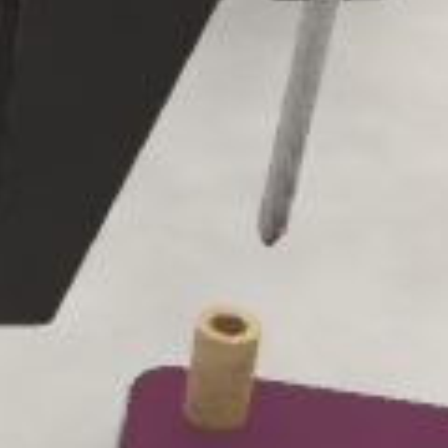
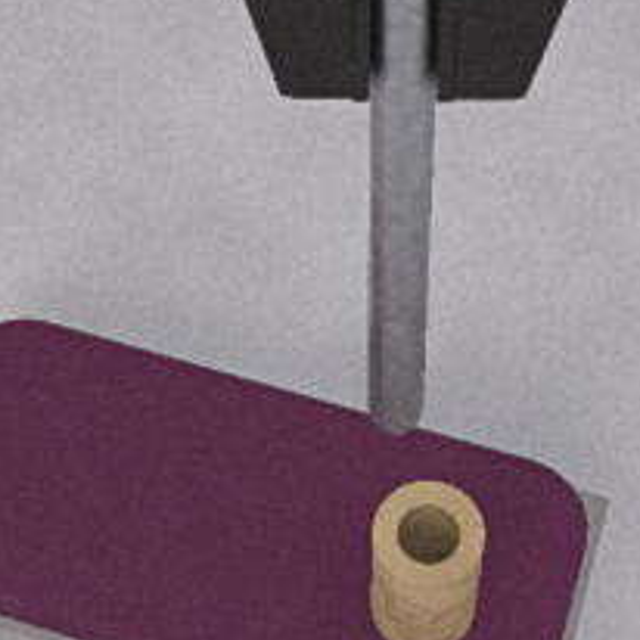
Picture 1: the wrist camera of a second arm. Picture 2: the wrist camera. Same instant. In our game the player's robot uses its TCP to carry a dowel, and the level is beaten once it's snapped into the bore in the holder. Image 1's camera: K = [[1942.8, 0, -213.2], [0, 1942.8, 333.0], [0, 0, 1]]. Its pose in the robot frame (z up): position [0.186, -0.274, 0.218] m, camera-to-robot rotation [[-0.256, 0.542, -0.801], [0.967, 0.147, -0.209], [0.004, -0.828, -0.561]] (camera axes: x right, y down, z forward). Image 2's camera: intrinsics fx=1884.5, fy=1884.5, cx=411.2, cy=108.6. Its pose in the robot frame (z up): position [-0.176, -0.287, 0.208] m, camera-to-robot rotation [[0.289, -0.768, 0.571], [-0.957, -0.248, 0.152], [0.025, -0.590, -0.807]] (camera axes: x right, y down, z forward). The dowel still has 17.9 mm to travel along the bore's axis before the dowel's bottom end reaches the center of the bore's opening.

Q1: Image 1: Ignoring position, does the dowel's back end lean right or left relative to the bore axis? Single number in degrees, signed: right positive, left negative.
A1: 2
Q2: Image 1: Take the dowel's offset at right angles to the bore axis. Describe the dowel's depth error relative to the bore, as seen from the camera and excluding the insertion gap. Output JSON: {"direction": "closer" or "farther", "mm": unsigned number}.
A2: {"direction": "closer", "mm": 1}
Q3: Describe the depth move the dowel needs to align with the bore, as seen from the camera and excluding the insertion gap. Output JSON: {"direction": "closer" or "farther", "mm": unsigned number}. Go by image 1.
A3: {"direction": "farther", "mm": 1}
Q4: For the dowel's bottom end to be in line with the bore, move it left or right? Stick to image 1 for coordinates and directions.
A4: left
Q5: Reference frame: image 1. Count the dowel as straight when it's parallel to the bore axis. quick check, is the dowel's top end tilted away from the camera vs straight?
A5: no
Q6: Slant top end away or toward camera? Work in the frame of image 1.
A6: away
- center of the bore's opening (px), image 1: (228, 324)
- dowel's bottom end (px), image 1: (268, 242)
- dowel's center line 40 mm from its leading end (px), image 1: (314, 33)
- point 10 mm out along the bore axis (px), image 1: (236, 275)
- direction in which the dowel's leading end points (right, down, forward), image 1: [-0.01, 0.76, 0.65]
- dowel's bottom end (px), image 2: (395, 427)
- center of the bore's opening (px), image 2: (428, 532)
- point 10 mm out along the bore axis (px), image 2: (432, 489)
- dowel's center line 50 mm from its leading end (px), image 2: (403, 48)
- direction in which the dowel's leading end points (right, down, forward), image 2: [-0.02, 0.67, 0.74]
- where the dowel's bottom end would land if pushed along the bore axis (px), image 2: (392, 508)
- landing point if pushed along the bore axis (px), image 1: (253, 332)
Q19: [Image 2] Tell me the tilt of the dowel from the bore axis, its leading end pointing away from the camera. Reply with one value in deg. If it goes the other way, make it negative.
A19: -6
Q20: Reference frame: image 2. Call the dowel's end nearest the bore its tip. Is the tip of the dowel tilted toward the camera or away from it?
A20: toward
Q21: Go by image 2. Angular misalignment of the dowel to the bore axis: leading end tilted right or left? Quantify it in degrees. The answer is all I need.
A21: right, 1°
